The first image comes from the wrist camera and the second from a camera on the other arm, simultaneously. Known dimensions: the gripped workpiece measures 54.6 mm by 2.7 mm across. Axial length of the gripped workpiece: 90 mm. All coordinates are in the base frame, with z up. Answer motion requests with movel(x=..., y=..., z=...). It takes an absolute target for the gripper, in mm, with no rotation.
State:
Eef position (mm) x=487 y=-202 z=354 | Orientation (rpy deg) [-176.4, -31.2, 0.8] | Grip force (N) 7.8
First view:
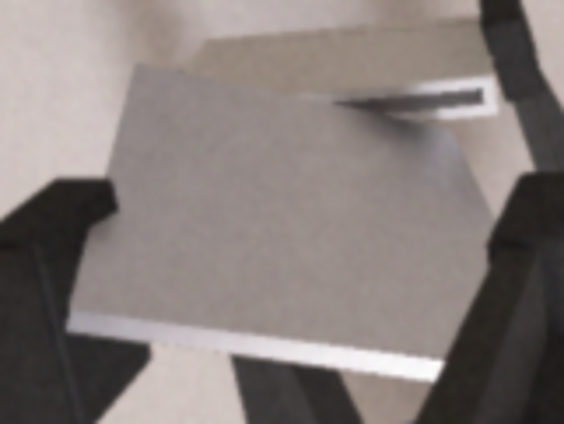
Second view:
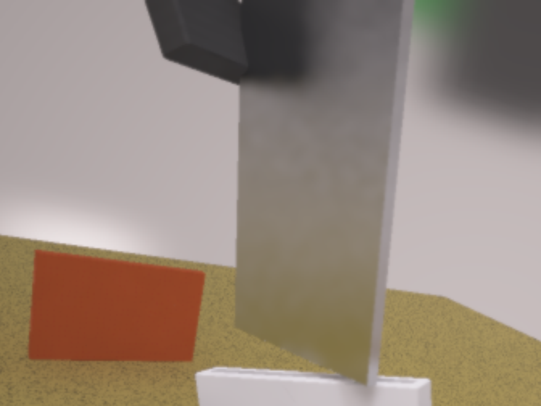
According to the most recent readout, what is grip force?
7.8 N

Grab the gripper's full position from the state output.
x=487 y=-202 z=354
